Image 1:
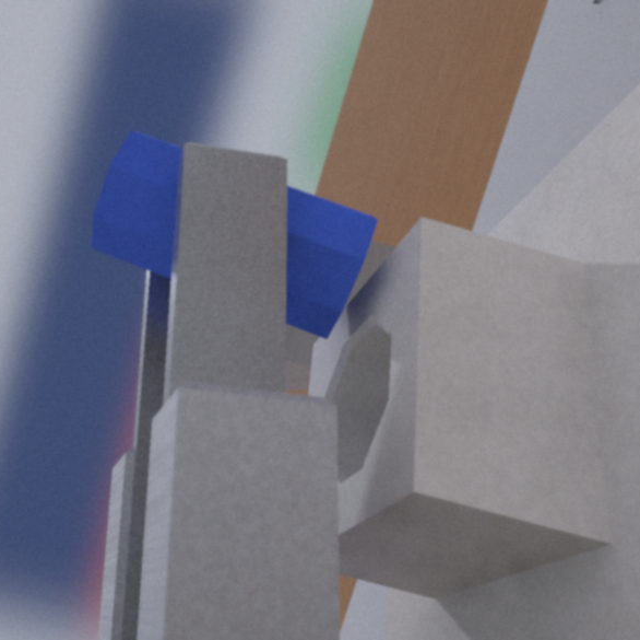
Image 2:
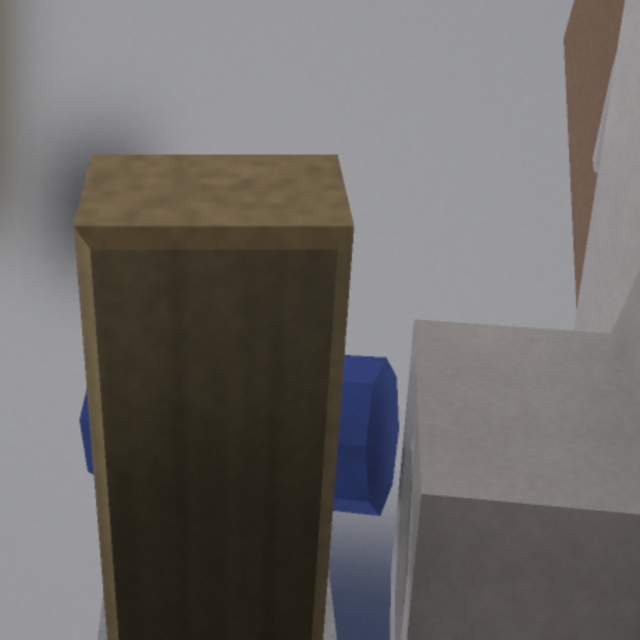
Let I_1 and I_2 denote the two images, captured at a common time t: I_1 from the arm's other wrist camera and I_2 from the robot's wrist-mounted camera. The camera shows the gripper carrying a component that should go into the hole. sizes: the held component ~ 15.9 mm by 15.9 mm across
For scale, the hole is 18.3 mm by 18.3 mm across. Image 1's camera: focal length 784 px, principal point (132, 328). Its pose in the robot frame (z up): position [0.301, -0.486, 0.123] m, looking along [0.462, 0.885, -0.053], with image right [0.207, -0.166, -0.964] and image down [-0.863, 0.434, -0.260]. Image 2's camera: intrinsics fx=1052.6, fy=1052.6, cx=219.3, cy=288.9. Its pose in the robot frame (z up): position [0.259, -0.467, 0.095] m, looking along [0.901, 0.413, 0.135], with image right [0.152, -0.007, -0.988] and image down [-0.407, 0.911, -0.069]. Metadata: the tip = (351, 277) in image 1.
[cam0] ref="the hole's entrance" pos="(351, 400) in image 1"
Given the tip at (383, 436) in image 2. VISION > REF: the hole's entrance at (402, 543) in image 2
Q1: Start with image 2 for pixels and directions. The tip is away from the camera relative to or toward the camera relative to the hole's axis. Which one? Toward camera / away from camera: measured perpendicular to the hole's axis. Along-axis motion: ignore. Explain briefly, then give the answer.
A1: Image 2: tip at (383, 436), hole at (402, 543)
Image 1: tip at (351, 277), hole at (351, 400)
Let g be the gap along the axis, d the offset away from image 2's camera, and s the offset downward in image 2
s ≈ -10.4 mm
In image 2 it looks 2.7 mm out along the axis: 1.0 g + 0.05 d = 2.7
In image 1 it looks -15.1 mm across the axis (down is positive): -0.48 d + 0.87 s = -15.1
Solving: g = 2.1 mm, d = 12.6 mm
Answer: away
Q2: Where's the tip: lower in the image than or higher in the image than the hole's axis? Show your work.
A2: Tip at (383, 436), hole at (402, 543)
Gap along the axis ≈ 2.1 mm
Pushed straight in, it lands at (403, 438)
Its miss has a component of 103.9 px up in the image
Scale that way ≈ 9.99 px/mm
Offset = 103.9 / 9.99 = 10.4 mm
Answer: higher
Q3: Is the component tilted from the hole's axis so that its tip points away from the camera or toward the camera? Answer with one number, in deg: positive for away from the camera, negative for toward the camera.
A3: -13
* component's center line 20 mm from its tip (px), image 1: (204, 222)
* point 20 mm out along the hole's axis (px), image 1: (191, 357)
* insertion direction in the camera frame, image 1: [0.96, 0.26, 0.05]
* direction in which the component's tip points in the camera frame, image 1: [0.92, 0.37, -0.15]
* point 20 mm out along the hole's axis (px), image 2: (195, 522)
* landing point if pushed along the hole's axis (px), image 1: (366, 281)
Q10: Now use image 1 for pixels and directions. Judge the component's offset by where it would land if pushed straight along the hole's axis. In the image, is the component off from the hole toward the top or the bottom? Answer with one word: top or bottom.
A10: top
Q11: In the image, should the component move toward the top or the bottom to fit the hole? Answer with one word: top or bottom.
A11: bottom
